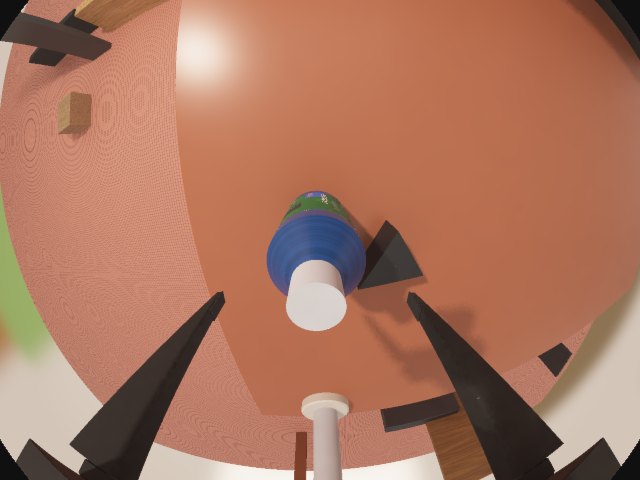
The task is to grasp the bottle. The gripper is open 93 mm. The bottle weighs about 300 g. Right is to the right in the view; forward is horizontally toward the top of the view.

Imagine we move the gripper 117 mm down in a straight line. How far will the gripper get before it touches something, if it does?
About 91 mm
